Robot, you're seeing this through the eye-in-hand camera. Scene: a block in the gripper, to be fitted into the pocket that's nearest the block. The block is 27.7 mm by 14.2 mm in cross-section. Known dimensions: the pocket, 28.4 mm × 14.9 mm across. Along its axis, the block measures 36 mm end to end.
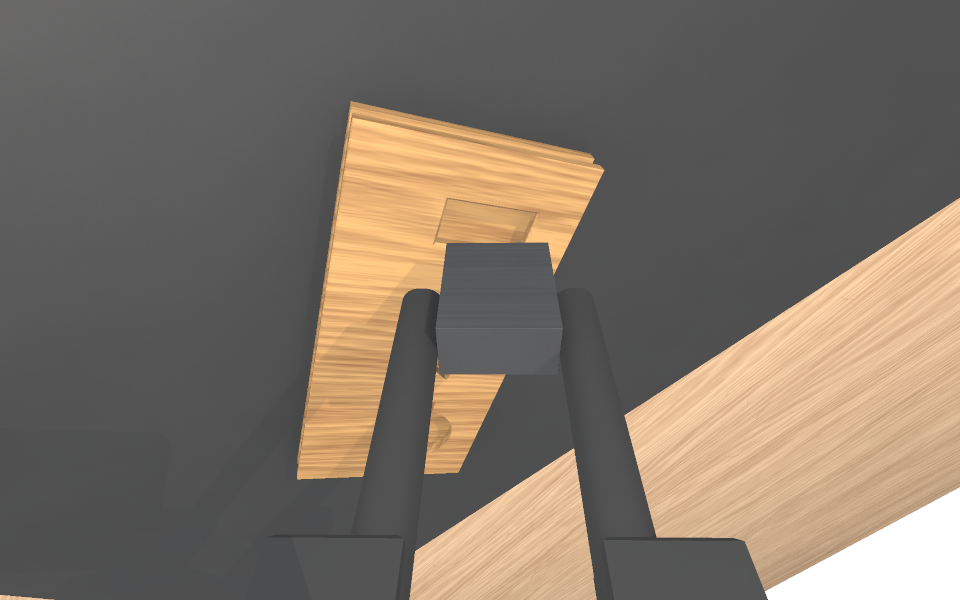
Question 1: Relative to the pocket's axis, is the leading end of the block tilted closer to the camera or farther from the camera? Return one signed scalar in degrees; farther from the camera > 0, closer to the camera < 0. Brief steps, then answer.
Leading end at (497, 264)
30 mm back along its center line: (498, 335)
If it were straight, that would be at (528, 339)
The difference has a component of 12.5 px closer to the camera
At about 2.81 px/mm, that's 12.5 / 2.81 = 4.4 mm
Its rear end leans asin(4.4 / 30) = 8° that way, so its leading end points farther from the camera
Final answer: 8
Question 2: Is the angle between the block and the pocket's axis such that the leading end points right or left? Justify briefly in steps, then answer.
Leading end at (497, 264)
30 mm back along its center line: (498, 335)
If it were straight, that would be at (528, 339)
The difference has a component of 25.6 px left
At about 4.22 px/mm, that's 25.6 / 4.22 = 6.1 mm
Its rear end leans asin(6.1 / 30) = 12° that way, so its leading end points right
Final answer: Right
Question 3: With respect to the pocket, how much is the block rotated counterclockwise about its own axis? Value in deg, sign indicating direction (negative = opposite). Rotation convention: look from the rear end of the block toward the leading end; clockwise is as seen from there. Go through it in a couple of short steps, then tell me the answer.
Across its leading end, its midline runs from (447, 264) to (546, 264)
Matched to the pocket, that would run from (449, 251) to (543, 276)
So it's rolled about 18° counterclockwise
Final answer: 18
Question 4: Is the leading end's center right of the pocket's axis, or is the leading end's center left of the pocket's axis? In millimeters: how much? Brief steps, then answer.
Leading end at (497, 264), pocket at (487, 229)
Gap along the axis ≈ 15.2 mm
Pushed straight in, it lands at (484, 234)
Its miss has a component of 4.4 px left
Scale that way ≈ 3.32 px/mm
Offset = 4.4 / 3.32 = 1.3 mm
Final answer: Left, 1.3 mm
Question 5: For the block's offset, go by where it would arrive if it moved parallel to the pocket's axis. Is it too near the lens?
No
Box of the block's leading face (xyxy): [446, 242, 548, 284]
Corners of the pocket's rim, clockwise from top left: (448, 200), (538, 215), (521, 254), (435, 244)
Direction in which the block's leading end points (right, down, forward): [0.02, -0.61, 0.79]
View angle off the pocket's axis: 36°
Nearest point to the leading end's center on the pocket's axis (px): (500, 259)
